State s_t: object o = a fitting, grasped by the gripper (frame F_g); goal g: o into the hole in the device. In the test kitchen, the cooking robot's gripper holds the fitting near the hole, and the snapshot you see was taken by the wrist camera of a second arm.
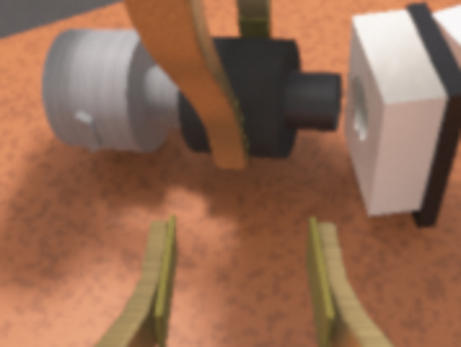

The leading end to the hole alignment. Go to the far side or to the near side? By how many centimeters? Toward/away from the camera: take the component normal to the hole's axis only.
Unclear from this view: probably between 1.30 cm to the near side and 0.30 cm to the far side. A closer look or another angle would help.
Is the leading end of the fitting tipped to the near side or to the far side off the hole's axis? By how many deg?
18 deg to the near side
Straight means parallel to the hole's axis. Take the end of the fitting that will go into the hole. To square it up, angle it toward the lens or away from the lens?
Away from the lens
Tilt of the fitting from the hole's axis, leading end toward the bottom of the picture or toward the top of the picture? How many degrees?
10 deg down
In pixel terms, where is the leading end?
[338, 102]
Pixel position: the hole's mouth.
[359, 107]
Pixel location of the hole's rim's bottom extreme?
[362, 138]
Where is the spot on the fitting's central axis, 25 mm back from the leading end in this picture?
[263, 98]
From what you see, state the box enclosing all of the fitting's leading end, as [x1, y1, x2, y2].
[334, 73, 342, 131]
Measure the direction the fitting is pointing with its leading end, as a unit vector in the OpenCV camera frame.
[0.96, 0.10, -0.26]
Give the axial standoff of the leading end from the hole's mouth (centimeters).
0.60
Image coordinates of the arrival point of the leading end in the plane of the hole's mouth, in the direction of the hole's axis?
[357, 100]
